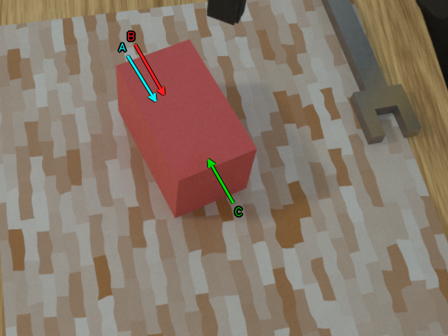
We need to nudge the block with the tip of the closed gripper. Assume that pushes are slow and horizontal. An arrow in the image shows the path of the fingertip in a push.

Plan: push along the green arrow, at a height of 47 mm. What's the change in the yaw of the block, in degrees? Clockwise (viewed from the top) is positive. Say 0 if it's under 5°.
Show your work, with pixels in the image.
The push goes from (233, 202) to (208, 160).
In the image, it goes mostly up.
The center of mass is at (182, 128). Projected to the push's height, it's at (183, 115).
The push's line passes through the center of mass.
Pushing up, through the center of mass, slides it with almost no turn.
Answer: 0
